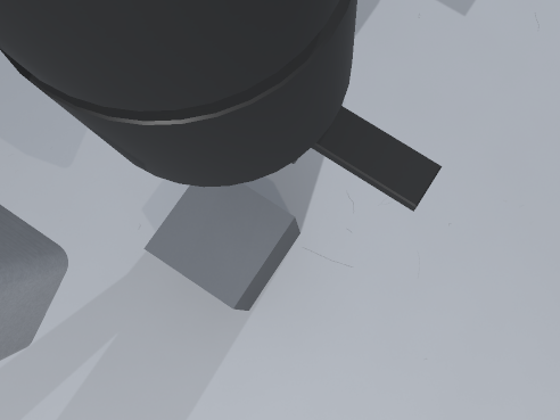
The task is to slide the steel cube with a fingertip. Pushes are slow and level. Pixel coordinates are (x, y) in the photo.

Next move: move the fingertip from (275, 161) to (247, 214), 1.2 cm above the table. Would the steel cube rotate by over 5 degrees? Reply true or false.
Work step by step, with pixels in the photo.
In the photo, it goes mostly down.
The center of mass is at (229, 240).
The push's line passes through the center of mass.
Pushing down, through the center of mass, slides it with almost no turn.
Answer: false
